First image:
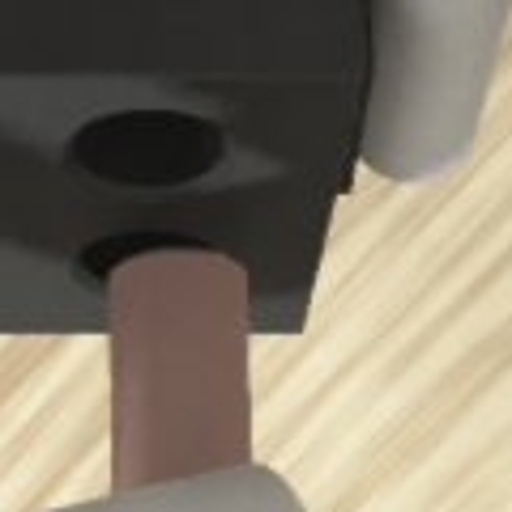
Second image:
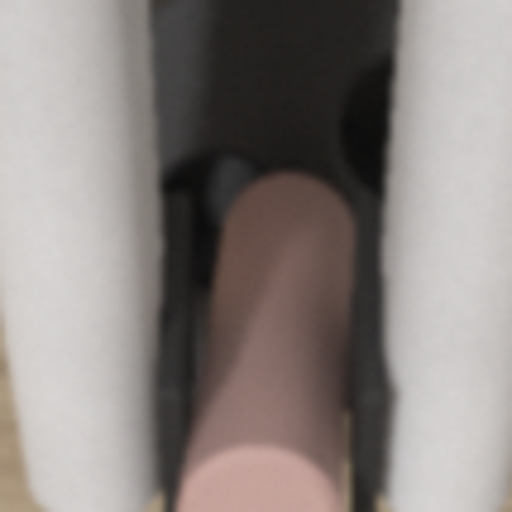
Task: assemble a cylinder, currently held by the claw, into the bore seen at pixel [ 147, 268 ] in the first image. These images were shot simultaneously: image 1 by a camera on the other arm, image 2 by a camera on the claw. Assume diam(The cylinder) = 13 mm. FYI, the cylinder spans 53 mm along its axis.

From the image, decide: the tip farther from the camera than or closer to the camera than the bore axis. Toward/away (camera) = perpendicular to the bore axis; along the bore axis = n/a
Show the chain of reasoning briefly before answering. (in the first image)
The first image: tip at (177, 272), bore at (147, 268)
The second image: tip at (290, 239), bore at (216, 229)
Let g be the gap along the axis, d the offset away from the first image's camera, and s the offset to the right in the first image
s ≈ 2.9 mm
In the first image it looks 0.4 mm out along the axis: 0.89 g + 0.45 d = 0.4
In the second image it looks 7.3 mm across the axis (right is positive): -0.85 d + 0.53 s = 7.3
Solving: g = 3.9 mm, d = -6.8 mm
Answer: closer
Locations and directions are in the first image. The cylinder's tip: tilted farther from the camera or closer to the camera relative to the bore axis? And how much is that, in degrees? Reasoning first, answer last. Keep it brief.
Tip at (177, 272)
10 mm back along its center line: (179, 372)
If it were straight, that would be at (178, 370)
The difference has a component of 2.7 px farther from the camera
At about 4.27 px/mm, that's 2.7 / 4.27 = 0.6 mm
Its back end leans asin(0.6 / 10) = 3° that way, so its tip points closer to the camera
Answer: closer, 3°
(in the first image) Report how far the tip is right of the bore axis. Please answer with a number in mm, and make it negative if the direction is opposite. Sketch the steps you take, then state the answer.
Tip at (177, 272), bore at (147, 268)
Gap along the axis ≈ 3.8 mm
Pushed straight in, it lands at (177, 235)
Its miss has a component of 30.0 px right
Scale that way ≈ 10.35 px/mm
Offset = 30.0 / 10.35 = 2.9 mm
Answer: 2.9
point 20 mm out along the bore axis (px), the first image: (148, 458)
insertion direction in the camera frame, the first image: [0.00, -0.97, 0.25]
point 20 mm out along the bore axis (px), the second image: (211, 312)
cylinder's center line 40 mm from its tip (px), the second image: (268, 445)
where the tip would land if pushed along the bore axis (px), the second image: (290, 224)
